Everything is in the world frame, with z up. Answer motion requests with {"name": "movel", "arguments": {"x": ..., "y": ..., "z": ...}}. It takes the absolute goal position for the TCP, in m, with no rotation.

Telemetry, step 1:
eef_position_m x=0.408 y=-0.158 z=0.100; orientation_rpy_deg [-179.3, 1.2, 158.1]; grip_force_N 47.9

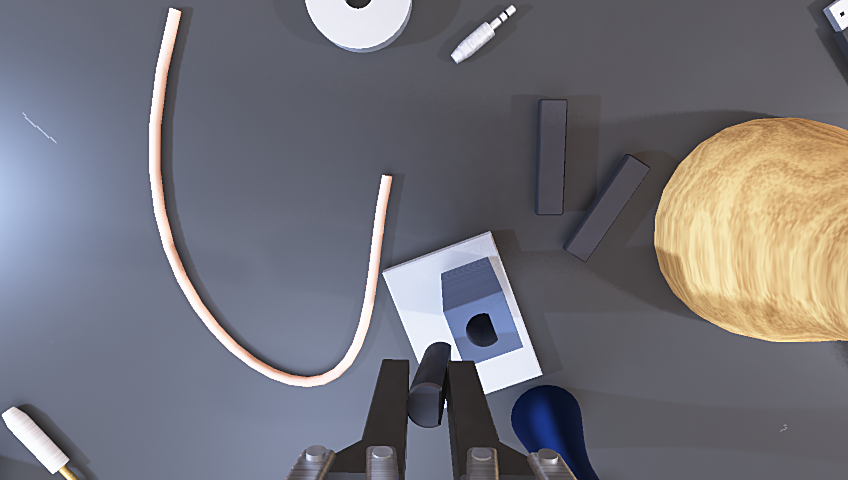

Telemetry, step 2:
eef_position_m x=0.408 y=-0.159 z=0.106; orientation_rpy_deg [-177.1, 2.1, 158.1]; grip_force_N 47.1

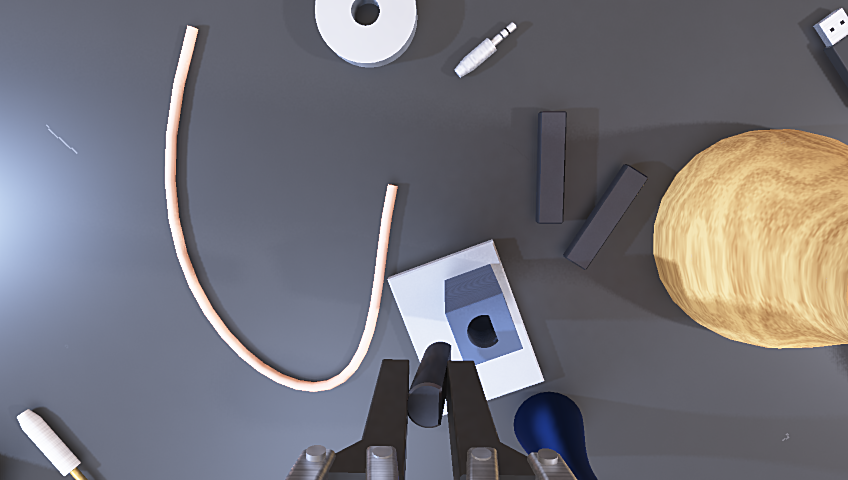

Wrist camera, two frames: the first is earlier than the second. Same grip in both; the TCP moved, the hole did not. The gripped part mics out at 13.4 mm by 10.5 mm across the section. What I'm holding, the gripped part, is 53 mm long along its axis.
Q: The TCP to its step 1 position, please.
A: {"name": "movel", "arguments": {"x": 0.408, "y": -0.158, "z": 0.100}}
